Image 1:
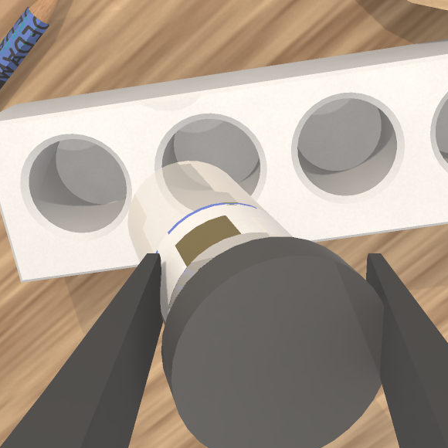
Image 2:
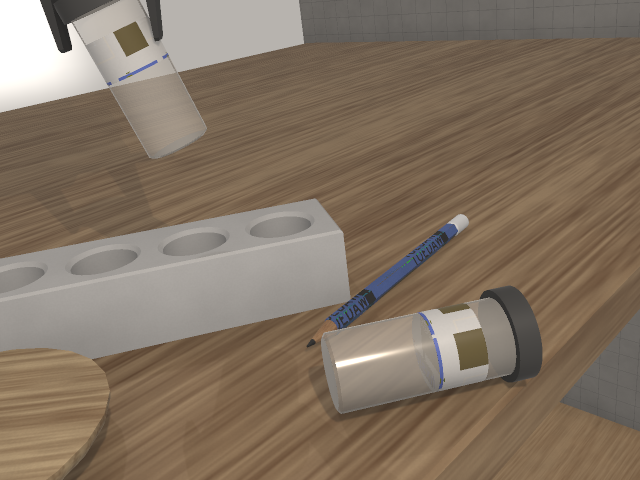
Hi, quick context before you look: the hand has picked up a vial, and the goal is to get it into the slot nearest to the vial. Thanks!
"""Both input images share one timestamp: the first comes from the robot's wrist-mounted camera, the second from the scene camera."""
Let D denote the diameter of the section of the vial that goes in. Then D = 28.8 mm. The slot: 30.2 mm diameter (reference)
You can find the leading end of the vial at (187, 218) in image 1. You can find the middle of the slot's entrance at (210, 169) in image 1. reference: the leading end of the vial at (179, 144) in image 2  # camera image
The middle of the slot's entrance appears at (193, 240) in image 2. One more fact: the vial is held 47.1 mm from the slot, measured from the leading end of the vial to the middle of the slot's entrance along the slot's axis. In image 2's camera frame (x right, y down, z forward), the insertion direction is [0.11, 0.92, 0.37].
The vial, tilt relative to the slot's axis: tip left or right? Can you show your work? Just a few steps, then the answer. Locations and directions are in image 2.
Tip at (179, 144)
50 mm back along its center line: (121, 38)
If it were straight, that would be at (155, 28)
The difference has a component of 36.3 px left
At about 2.45 px/mm, that's 36.3 / 2.45 = 14.8 mm
Its back end leans asin(14.8 / 50) = 17° that way, so its tip points right
Final answer: right

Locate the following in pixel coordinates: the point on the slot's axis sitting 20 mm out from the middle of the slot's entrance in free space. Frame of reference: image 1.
(205, 187)

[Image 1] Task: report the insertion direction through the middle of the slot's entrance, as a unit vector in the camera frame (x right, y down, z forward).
[0.00, -0.34, 0.94]

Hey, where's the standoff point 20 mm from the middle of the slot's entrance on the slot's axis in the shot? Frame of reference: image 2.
(185, 201)

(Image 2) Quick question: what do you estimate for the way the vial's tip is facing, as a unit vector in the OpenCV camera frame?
[0.40, 0.83, 0.38]

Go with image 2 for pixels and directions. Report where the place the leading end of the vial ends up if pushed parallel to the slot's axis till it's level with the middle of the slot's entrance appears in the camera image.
(198, 240)

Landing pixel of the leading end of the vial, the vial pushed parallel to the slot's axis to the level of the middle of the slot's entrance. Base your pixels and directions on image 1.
(203, 168)

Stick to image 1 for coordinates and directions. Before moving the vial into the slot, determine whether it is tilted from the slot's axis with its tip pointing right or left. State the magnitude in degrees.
left, 16 degrees

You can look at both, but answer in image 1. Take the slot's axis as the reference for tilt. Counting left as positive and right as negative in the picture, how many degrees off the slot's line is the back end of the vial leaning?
-16°

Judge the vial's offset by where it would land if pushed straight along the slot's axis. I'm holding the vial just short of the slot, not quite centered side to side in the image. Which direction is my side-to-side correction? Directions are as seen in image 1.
Rightward.

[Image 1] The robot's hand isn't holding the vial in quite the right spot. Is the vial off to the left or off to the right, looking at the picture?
It's off to the left.
